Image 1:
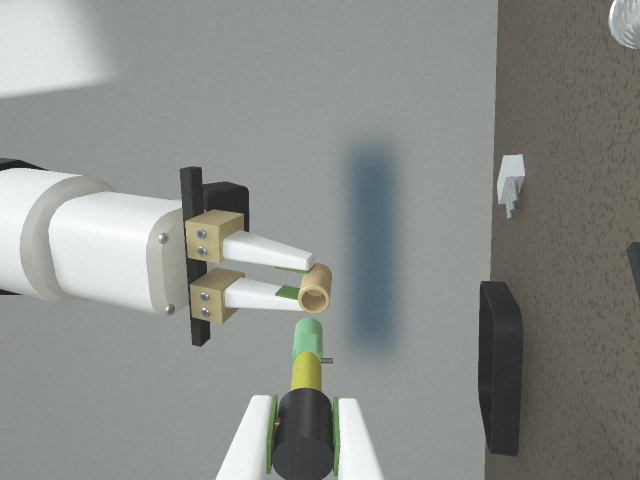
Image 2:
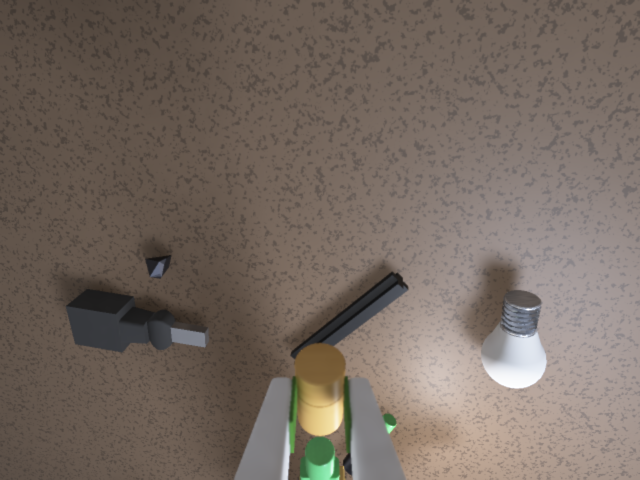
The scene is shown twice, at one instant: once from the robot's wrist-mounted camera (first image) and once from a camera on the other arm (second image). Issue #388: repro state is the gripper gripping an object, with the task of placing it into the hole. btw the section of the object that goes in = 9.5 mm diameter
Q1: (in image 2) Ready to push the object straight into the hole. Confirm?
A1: Not yet. Tilt the object's tail end 3.9 degrees toward the camera, pivoting on its leading end. Then guide it straight in.
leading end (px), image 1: [308, 328]
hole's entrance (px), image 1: [313, 300]
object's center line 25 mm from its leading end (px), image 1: [306, 375]
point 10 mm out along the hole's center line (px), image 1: [311, 312]
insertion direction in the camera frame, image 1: [0.06, -0.34, 0.94]
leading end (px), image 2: [319, 450]
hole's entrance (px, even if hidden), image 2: [320, 414]
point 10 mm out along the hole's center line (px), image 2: [320, 432]
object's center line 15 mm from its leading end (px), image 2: [319, 468]
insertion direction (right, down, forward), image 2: [0.00, -0.79, -0.61]
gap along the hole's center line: 21.3 mm
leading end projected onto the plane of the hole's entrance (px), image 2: [319, 414]
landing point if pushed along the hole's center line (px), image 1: [313, 300]
